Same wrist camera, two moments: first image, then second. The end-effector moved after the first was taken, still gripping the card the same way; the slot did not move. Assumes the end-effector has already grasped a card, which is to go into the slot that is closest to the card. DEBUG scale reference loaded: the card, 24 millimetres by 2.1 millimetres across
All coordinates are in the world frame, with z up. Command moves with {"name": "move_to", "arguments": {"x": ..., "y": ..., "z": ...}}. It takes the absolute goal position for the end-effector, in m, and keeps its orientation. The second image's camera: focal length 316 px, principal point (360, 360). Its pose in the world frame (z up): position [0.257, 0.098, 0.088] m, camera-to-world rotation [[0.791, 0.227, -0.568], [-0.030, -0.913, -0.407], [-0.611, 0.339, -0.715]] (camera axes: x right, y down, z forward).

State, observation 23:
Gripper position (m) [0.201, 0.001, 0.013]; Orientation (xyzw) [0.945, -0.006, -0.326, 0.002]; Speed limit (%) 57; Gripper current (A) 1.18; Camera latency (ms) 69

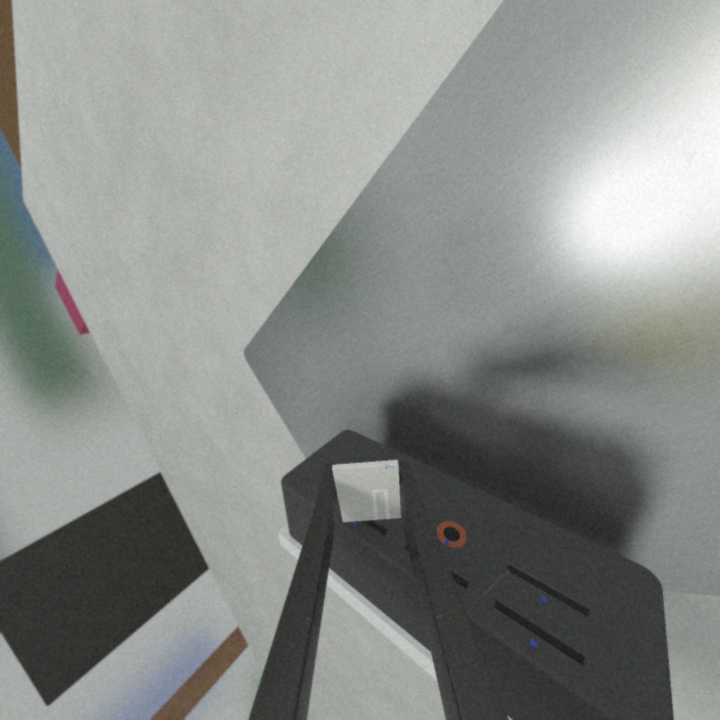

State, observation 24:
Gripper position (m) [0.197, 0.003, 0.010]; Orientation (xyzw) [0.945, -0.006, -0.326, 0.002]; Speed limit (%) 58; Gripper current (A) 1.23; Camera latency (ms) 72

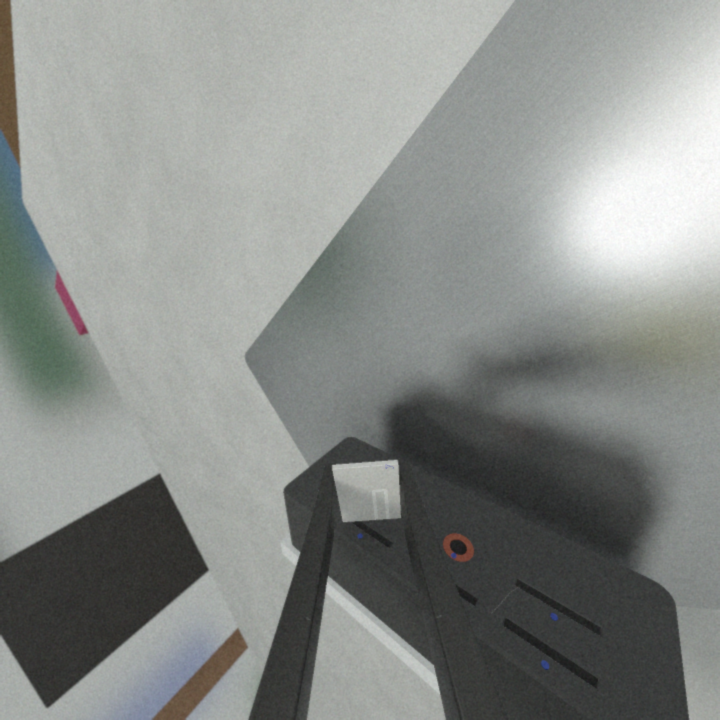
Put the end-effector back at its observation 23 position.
{"name": "move_to", "arguments": {"x": 0.201, "y": 0.001, "z": 0.013}}
